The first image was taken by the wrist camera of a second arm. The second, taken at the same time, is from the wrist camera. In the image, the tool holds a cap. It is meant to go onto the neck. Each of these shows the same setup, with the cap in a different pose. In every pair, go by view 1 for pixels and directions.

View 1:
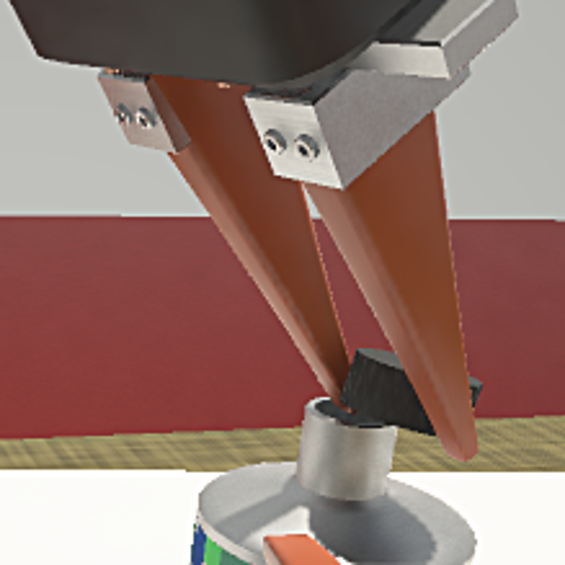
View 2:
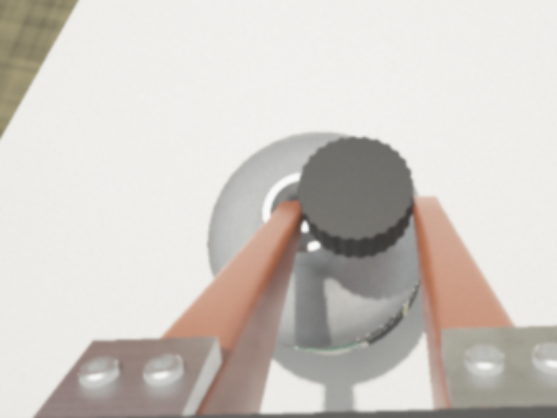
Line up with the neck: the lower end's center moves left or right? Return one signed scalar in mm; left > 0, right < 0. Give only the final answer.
11.3
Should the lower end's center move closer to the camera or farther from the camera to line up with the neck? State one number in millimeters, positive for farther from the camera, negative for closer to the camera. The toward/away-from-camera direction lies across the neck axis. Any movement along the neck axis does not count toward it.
10.3
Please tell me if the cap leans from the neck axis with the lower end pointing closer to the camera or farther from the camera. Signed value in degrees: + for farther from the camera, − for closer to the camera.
-8
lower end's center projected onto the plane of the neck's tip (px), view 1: (398, 430)
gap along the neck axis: 3.4 mm

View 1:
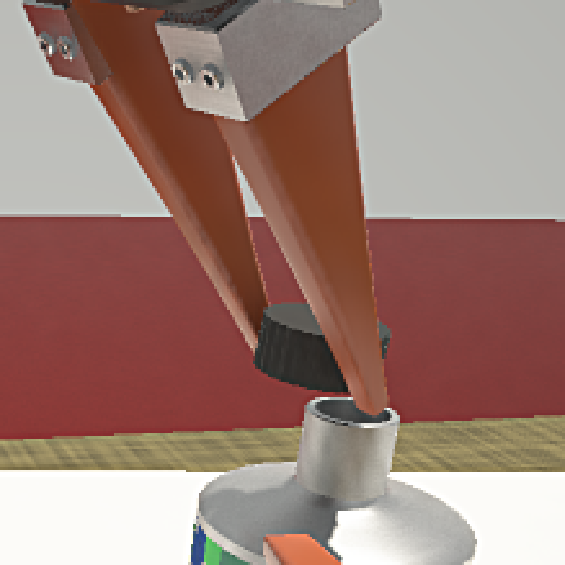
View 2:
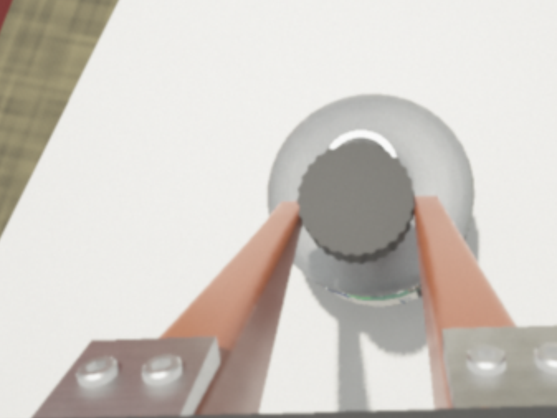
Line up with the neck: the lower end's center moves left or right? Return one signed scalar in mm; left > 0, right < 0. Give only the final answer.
-10.3
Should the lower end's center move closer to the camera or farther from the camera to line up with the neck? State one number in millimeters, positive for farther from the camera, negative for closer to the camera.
11.5
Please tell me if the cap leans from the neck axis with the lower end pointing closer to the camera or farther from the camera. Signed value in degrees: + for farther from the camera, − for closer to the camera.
0
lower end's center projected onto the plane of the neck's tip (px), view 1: (307, 418)
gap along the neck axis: 11.8 mm

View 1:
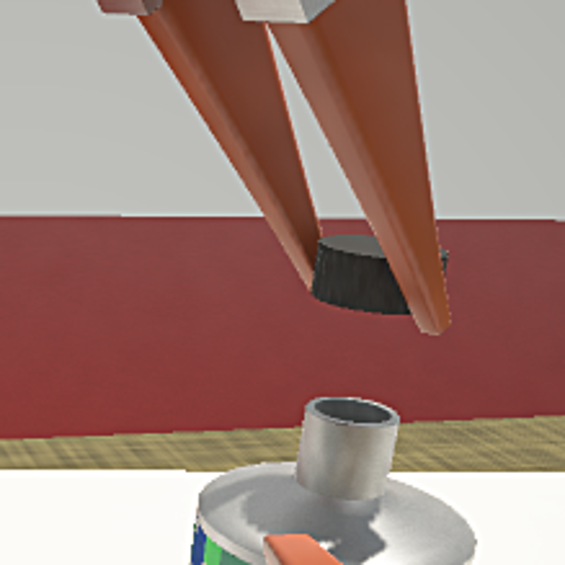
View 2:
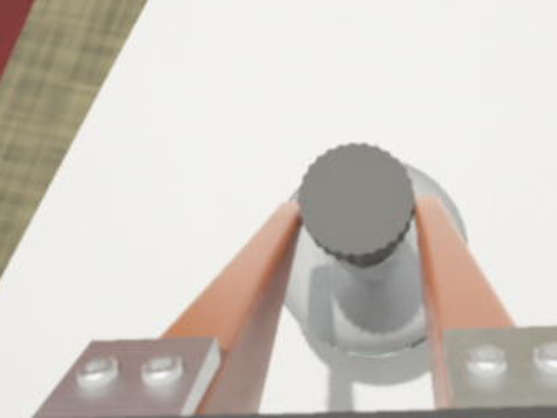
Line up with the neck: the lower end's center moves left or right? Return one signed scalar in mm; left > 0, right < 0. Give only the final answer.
0.0
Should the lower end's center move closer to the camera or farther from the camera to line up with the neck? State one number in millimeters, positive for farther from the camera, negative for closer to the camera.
0.0
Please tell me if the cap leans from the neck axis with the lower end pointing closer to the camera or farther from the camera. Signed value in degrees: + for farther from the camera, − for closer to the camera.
0
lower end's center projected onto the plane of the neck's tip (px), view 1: (352, 410)
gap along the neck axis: 28.0 mm

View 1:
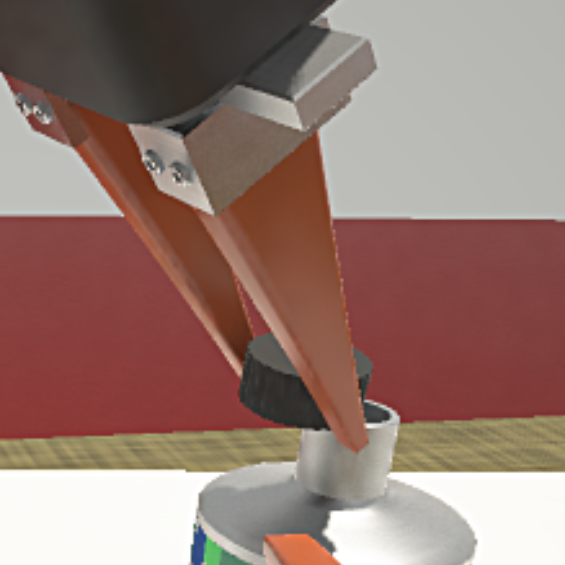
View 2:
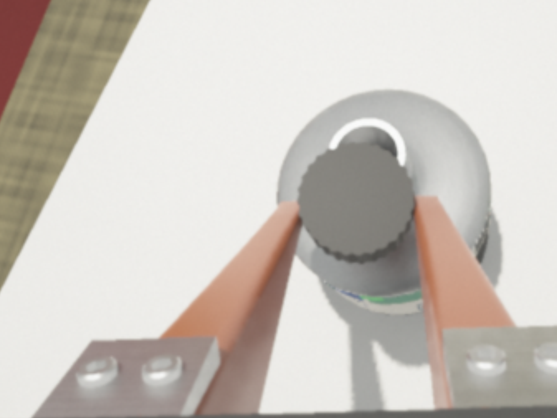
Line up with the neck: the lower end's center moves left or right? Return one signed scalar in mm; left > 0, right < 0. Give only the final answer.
-12.9
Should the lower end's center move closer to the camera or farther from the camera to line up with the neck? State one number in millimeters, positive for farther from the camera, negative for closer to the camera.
10.7
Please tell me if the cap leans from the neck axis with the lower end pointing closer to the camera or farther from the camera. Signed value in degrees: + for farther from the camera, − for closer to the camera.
6
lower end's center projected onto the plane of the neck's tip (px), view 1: (296, 416)
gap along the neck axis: 3.4 mm

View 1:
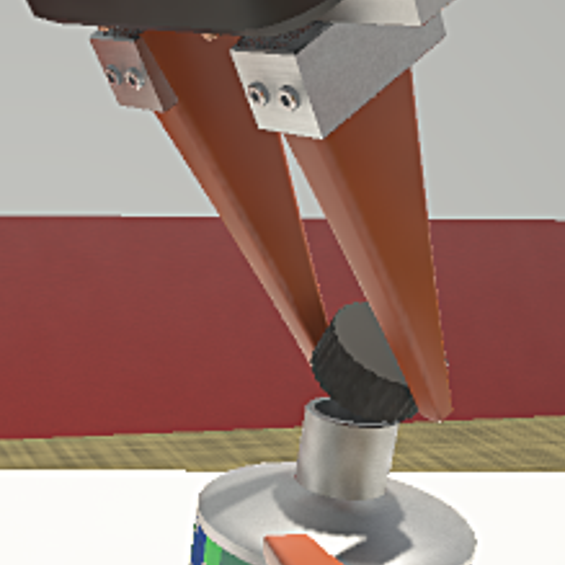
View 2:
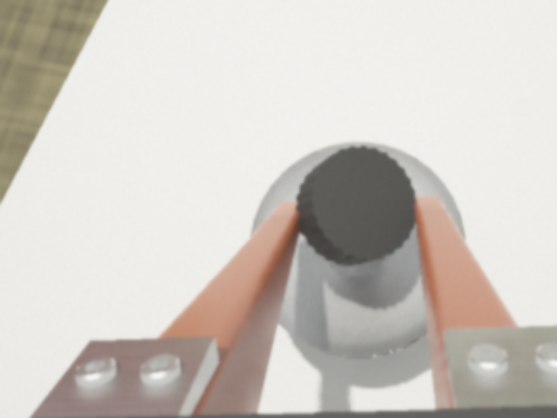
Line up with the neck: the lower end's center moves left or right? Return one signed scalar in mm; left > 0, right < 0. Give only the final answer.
1.7
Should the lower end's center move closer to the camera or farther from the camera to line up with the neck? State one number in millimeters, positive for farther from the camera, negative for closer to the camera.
-2.0
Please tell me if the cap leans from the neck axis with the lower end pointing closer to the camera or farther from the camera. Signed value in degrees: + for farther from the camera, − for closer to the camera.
21
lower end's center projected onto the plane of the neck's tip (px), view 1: (360, 409)
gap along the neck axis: 7.7 mm
